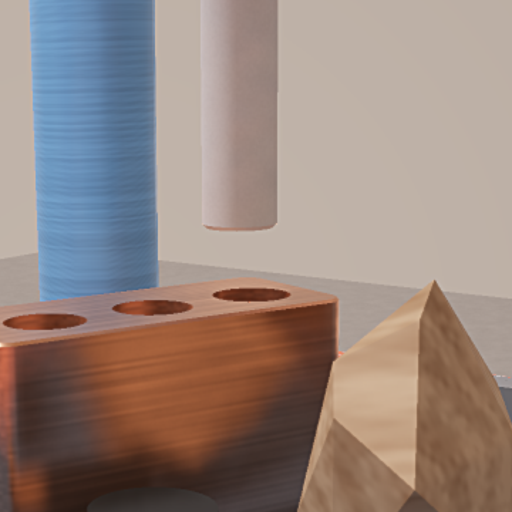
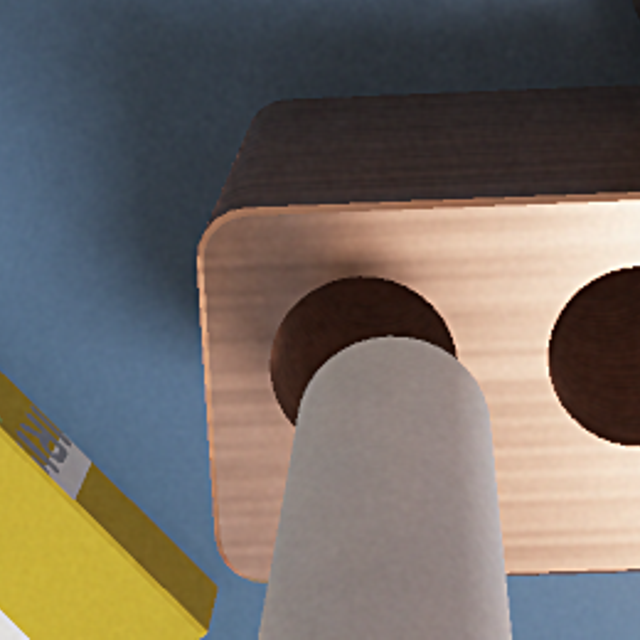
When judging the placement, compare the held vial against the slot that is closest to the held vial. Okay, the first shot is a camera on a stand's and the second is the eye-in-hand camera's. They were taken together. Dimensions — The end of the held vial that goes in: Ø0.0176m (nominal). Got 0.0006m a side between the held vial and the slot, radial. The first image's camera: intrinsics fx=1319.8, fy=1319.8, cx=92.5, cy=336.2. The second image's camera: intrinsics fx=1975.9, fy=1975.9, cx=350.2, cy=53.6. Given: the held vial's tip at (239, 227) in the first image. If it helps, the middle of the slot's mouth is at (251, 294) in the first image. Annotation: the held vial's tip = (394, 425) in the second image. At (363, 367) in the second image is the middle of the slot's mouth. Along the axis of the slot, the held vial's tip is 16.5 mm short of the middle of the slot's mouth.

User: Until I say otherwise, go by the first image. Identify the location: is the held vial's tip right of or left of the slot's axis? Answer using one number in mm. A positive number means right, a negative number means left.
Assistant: -3
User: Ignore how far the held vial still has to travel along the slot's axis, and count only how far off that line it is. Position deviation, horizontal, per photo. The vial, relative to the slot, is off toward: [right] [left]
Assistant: Left
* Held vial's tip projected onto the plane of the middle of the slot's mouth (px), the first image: (239, 296)
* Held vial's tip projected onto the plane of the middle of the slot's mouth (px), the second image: (396, 367)
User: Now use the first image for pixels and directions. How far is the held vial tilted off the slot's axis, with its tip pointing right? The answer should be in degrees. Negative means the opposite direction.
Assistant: 0
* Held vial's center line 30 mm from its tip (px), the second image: (388, 565)
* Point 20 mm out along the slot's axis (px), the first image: (251, 211)
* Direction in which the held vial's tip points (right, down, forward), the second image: [0.04, -0.17, 0.99]
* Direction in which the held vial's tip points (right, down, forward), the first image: [0.03, 0.98, 0.21]
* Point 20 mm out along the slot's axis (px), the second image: (357, 439)
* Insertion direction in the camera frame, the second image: [0.04, -0.17, 0.99]
